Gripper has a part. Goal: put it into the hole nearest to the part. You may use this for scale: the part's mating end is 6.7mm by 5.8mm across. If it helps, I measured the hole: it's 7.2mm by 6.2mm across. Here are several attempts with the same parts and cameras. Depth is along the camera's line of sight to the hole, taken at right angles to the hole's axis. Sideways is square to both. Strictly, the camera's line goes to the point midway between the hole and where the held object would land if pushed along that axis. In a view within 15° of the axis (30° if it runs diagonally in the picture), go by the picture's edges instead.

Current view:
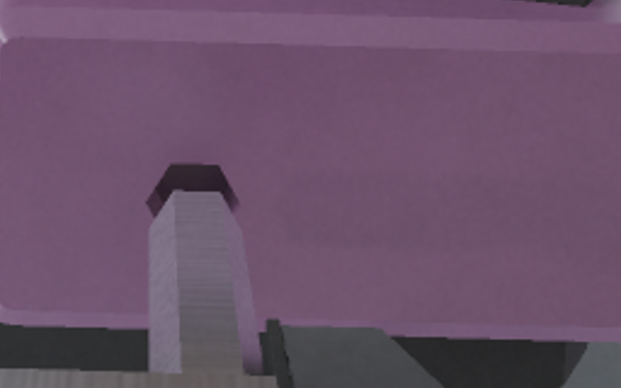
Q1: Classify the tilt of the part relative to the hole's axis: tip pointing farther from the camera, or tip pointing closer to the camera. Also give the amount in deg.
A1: 0 degrees

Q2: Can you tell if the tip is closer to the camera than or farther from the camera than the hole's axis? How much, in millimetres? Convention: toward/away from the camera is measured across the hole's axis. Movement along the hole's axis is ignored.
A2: 0.0 mm

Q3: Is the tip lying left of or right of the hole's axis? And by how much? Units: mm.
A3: 0.0 mm

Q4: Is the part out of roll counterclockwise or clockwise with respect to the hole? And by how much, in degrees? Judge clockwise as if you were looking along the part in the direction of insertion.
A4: 0 degrees
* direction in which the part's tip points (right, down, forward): [0.01, -0.17, 0.98]

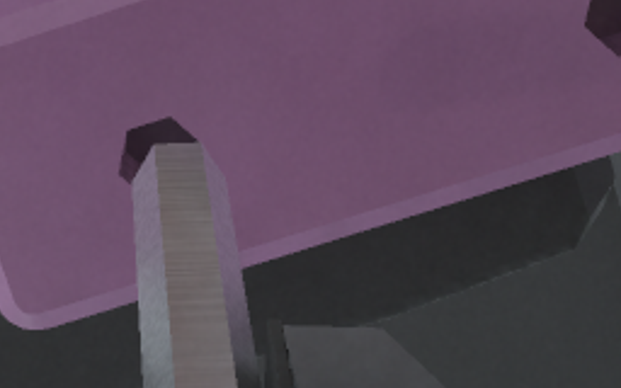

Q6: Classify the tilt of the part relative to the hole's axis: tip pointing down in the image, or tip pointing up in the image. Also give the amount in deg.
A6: 11 degrees up

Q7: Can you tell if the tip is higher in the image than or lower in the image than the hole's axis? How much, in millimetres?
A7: 1.7 mm higher

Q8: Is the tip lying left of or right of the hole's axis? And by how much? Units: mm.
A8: 1.8 mm right

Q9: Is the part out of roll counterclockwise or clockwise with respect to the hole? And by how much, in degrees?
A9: 17 degrees clockwise
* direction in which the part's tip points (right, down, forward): [-0.03, -0.32, 0.95]

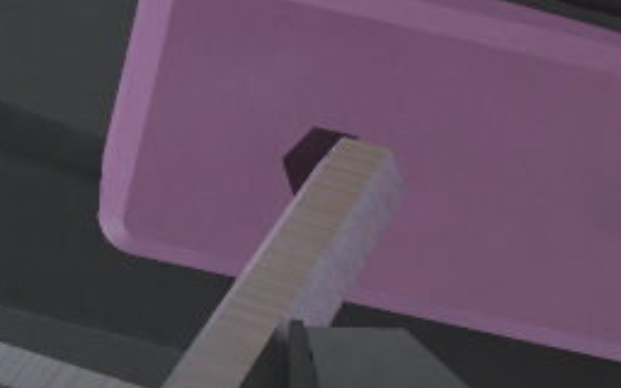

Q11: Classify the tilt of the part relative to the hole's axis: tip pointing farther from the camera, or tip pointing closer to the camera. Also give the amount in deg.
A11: 2 degrees closer

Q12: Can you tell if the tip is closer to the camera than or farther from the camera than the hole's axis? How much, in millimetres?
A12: 2.8 mm closer

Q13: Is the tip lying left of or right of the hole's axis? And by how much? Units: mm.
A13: 2.2 mm right

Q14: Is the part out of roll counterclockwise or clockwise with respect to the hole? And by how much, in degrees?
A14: 6 degrees counterclockwise
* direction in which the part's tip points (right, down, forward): [0.39, -0.34, 0.86]

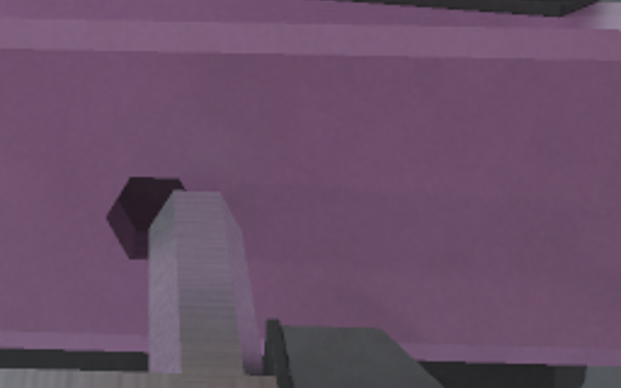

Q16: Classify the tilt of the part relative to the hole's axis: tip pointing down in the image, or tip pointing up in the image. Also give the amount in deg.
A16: 4 degrees up

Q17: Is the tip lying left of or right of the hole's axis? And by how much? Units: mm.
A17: 3.1 mm right

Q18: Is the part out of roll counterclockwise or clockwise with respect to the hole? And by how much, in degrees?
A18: 1 degree clockwise
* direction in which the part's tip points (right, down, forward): [0.01, -0.17, 0.98]
